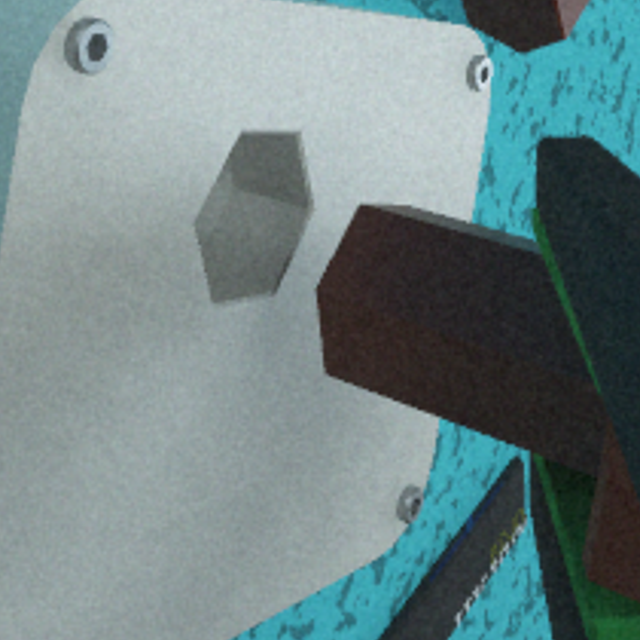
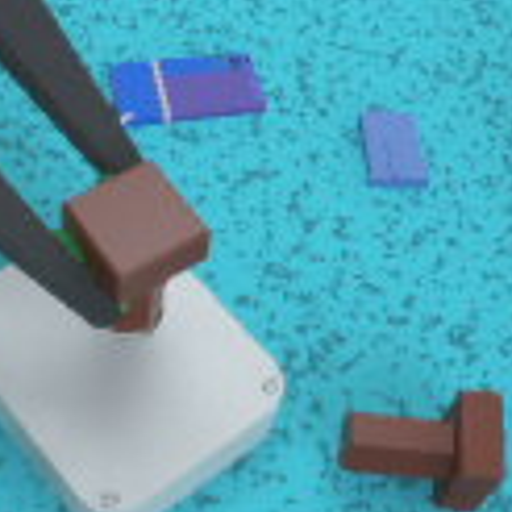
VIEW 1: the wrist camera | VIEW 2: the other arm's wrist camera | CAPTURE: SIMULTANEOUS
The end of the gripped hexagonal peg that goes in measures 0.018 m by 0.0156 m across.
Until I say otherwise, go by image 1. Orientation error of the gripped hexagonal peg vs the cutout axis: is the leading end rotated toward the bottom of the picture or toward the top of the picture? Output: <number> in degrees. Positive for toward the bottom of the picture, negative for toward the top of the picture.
0
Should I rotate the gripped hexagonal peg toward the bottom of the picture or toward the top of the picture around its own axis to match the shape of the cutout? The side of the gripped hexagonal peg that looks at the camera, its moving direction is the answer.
Down
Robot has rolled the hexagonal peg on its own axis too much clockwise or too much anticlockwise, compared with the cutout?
clockwise
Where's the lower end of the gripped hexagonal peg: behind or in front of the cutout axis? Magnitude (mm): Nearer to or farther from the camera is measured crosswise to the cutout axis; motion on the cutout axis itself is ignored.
Behind, 4 mm
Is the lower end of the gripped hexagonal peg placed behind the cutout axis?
Yes
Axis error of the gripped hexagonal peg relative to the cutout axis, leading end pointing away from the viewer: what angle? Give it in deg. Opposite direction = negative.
-1
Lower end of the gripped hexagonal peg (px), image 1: [364, 285]
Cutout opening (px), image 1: [258, 216]
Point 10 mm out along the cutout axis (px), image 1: [343, 242]
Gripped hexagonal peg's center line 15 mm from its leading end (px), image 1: [509, 332]
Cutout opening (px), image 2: [131, 310]
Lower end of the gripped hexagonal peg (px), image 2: [128, 306]
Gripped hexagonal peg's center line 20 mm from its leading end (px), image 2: [131, 266]
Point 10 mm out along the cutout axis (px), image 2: [133, 291]
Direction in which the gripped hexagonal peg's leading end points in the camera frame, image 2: [-0.06, 0.56, 0.83]
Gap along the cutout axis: 11 mm
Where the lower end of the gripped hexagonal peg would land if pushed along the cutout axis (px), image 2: [127, 327]
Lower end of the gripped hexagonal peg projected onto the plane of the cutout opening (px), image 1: [272, 256]
